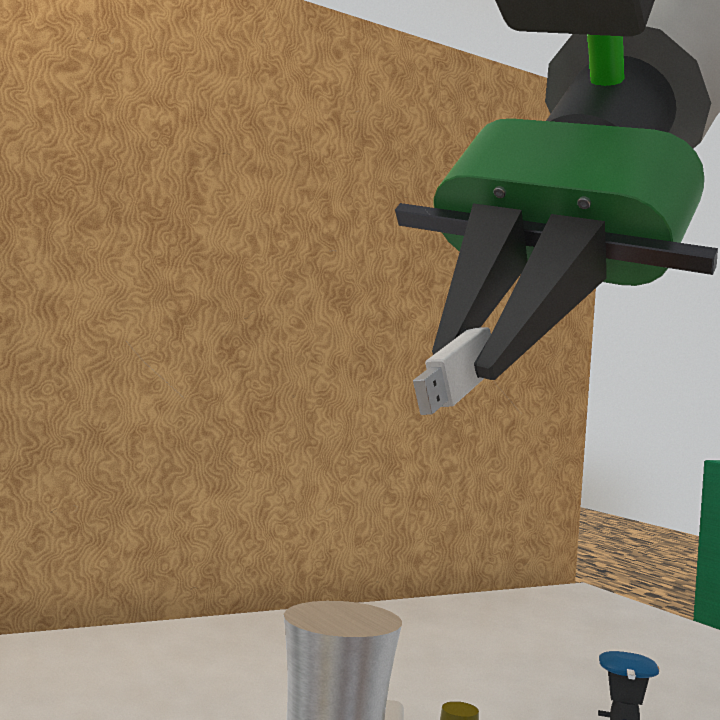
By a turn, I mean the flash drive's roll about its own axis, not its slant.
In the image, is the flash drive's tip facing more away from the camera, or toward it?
toward

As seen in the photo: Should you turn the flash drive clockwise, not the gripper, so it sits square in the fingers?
yes

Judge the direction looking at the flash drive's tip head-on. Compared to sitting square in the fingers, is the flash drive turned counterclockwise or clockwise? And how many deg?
counterclockwise, 15 deg

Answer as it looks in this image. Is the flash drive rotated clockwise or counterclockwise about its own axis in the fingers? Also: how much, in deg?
counterclockwise, 15 deg

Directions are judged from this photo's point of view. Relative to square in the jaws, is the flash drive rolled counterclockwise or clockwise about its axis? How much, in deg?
counterclockwise, 15 deg
